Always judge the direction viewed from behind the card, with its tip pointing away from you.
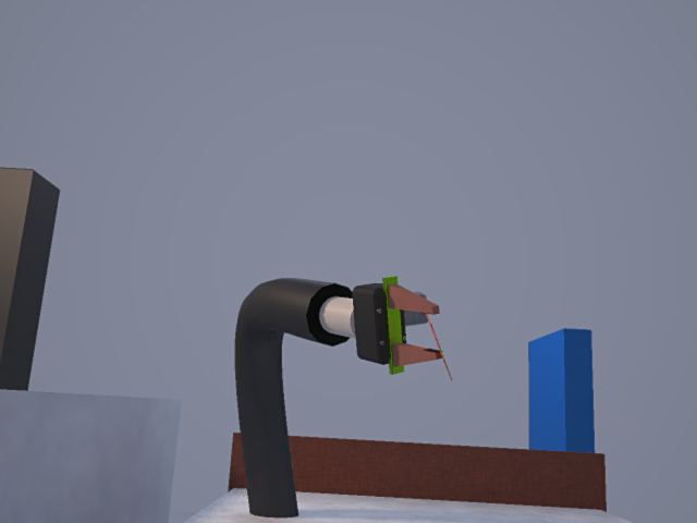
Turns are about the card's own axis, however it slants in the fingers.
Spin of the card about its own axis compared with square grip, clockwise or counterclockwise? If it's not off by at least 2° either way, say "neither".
clockwise
